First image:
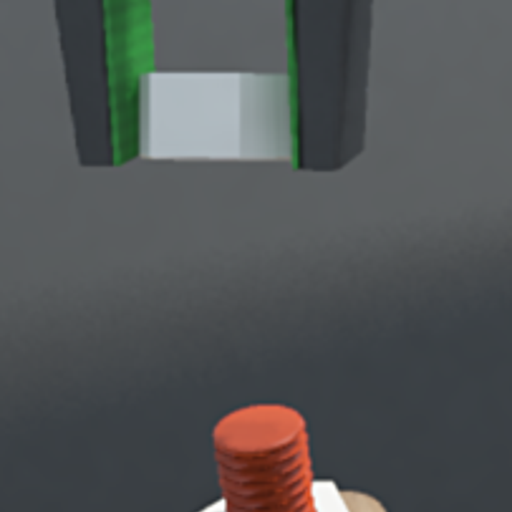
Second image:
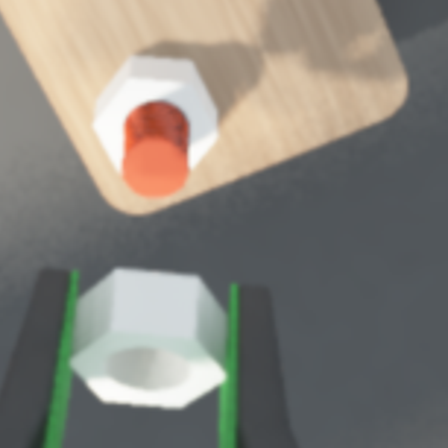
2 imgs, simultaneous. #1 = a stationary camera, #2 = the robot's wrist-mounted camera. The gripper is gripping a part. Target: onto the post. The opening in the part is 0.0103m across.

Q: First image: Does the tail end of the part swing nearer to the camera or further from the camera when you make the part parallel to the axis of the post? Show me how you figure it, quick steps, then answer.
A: If it were straight, the part would be seen about 70° from end-on
It's seen about 89° from end-on
Its tail end leans 89 - 70 = 19° further from the camera, so its leading end points nearer to the camera
Answer: nearer
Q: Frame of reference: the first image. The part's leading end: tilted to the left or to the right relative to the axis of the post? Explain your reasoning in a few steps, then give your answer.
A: Leading end at (223, 158)
10 mm back along its center line: (223, 60)
If it were straight, that would be at (209, 65)
The difference has a component of 15.1 px to the right
At about 9.98 px/mm, that's 15.1 / 9.98 = 1.5 mm
Its tail end leans asin(1.5 / 10) = 9° that way, so its leading end points to the left
Answer: left
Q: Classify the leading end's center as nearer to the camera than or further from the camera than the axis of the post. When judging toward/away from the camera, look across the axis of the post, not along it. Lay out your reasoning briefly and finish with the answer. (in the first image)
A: The first image: leading end at (223, 158), post at (257, 426)
The second image: leading end at (151, 309), post at (155, 169)
Let g be the gap along the axis, d the offset away from the first image's camera, and s the offset to the right in the first image
s ≈ 0.7 mm
In the first image it looks 27.5 mm out along the axis: 0.88 g + 0.47 d = 27.5
In the second image it looks 16.7 mm out along the axis: 0.5 g + 0.83 d + 0.26 s = 16.7
Solving: g = 30.4 mm, d = 1.6 mm
Answer: further
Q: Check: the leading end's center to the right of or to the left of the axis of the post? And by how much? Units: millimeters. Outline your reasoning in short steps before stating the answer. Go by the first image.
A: Leading end at (223, 158), post at (257, 426)
Gap along the axis ≈ 30.3 mm
Pushed straight on, it lands at (262, 417)
Its miss has a component of 6.3 px to the right
Scale that way ≈ 9.36 px/mm
Offset = 6.3 / 9.36 = 0.7 mm
Answer: right, 0.7 mm
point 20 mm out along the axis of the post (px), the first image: (231, 257)
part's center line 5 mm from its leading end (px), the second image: (149, 344)
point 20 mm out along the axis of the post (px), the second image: (153, 248)
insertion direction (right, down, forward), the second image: [0.02, -0.43, 0.90]
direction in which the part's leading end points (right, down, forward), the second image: [0.07, -0.72, 0.69]
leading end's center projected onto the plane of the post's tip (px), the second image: (154, 181)
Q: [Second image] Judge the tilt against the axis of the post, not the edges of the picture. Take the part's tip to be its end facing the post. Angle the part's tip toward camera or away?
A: away
